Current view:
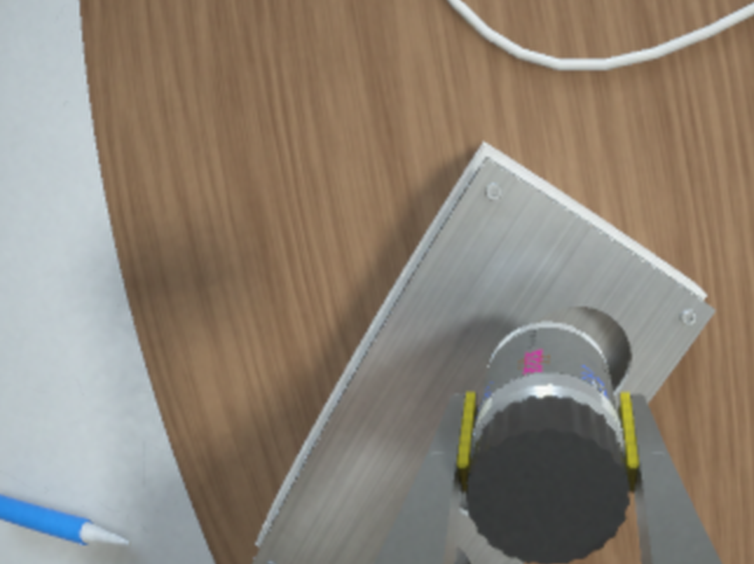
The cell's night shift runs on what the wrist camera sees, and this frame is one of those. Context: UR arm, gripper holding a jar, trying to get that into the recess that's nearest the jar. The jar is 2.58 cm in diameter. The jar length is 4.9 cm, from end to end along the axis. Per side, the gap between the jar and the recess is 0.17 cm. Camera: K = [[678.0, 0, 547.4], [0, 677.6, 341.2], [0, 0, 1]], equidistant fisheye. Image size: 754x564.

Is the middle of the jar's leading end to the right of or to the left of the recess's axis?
left

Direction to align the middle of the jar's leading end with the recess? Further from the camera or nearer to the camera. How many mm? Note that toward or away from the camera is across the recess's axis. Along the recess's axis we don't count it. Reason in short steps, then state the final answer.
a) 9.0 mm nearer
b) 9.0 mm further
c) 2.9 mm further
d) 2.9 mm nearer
Leading end at (547, 376), recess at (575, 361)
Gap along the axis ≈ 24.4 mm
Pushed straight in, it lands at (538, 338)
Its miss has a component of 33.3 px nearer to the camera
Scale that way ≈ 3.72 px/mm
Offset = 33.3 / 3.72 = 9.0 mm
Answer: b

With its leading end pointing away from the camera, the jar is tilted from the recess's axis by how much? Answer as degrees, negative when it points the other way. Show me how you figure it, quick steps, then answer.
If it were straight, the jar would be seen about 23° from end-on
It's seen about 22° from end-on
Its tail end leans 23 - 22 = 1° nearer to the camera, so its leading end points further from the camera
Answer: 1

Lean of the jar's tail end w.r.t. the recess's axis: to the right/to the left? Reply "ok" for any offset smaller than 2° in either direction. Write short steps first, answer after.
Leading end at (547, 376)
30 mm back along its center line: (547, 442)
If it were straight, that would be at (565, 442)
The difference has a component of 16.1 px to the left
At about 5.76 px/mm, that's 16.1 / 5.76 = 2.8 mm
Its tail end leans asin(2.8 / 30) = 5° that way, so its leading end points to the right
Answer: left

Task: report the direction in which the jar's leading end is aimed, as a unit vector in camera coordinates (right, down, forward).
[0.00, -0.33, 0.94]
